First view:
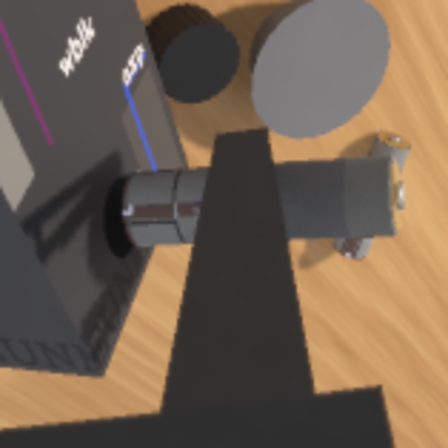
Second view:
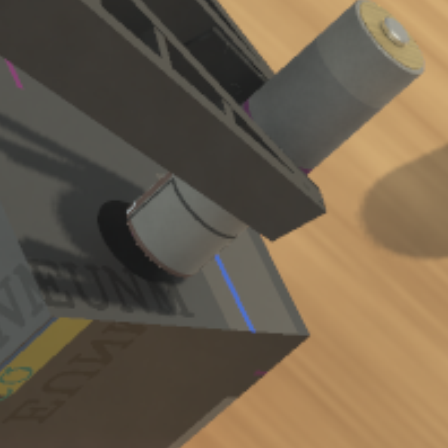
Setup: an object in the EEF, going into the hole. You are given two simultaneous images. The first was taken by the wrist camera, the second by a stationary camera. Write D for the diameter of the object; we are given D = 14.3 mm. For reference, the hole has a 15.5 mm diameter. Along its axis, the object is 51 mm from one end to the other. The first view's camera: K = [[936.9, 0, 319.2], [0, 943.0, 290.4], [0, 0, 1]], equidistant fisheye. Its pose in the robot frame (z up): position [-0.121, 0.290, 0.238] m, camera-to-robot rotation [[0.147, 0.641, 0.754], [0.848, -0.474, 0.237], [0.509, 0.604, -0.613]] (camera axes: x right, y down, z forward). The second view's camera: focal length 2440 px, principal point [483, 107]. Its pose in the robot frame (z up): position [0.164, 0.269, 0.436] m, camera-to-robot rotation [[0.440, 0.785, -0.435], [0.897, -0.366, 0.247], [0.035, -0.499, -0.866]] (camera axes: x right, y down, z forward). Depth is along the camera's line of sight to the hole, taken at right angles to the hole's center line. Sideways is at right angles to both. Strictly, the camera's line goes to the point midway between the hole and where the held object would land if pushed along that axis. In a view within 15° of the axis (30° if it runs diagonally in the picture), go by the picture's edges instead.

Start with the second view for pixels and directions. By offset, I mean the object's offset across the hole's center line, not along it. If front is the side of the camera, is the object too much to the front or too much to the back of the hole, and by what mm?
Too much to the back, 2.1 mm.

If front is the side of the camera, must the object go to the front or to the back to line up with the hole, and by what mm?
To the front, 2.1 mm.
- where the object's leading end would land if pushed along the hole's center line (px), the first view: [129, 209]
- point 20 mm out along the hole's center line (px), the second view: [223, 162]
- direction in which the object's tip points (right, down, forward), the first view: [-0.98, 0.03, 0.21]
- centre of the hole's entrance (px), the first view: [122, 217]
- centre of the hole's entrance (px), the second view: [138, 241]
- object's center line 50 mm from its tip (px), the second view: [391, 34]
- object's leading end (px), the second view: [160, 241]
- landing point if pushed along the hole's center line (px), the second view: [154, 247]
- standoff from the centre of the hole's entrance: 1.6 mm
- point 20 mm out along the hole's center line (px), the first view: [221, 220]
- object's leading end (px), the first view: [136, 209]
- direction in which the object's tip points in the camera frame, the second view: [-0.71, 0.62, 0.32]

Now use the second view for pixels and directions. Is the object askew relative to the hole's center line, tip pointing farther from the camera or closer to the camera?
closer

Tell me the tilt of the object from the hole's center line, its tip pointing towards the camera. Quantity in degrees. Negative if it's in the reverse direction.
4.9

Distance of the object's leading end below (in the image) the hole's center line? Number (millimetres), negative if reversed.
2.3

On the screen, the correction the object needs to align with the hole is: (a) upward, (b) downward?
(a) upward

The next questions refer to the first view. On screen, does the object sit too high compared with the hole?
Yes

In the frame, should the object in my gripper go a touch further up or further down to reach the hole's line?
down
